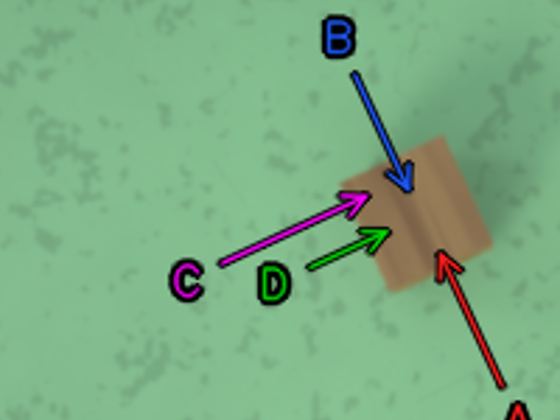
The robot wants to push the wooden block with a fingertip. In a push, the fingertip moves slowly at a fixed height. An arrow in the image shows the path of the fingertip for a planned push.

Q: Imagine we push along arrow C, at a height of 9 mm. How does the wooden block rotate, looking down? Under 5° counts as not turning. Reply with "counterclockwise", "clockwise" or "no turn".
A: clockwise
